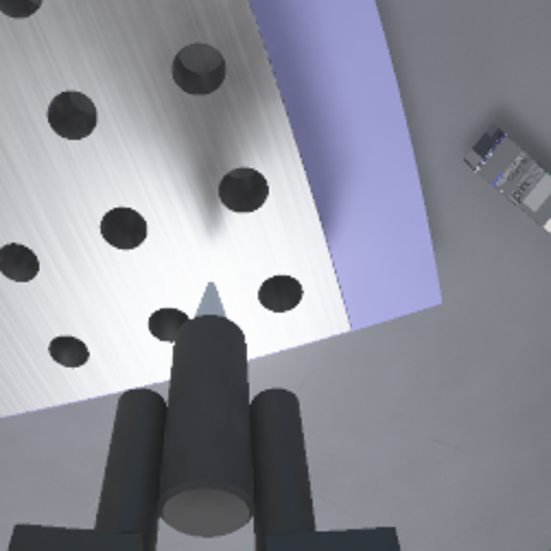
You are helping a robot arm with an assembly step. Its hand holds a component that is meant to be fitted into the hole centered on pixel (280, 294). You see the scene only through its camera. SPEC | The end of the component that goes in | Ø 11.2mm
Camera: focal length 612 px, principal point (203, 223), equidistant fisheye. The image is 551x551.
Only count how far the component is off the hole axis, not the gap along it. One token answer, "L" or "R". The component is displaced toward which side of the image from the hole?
L
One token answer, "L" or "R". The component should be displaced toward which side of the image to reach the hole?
R
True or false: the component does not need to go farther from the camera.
False
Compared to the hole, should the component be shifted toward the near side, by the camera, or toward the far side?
Toward the far side, 10.8 mm.
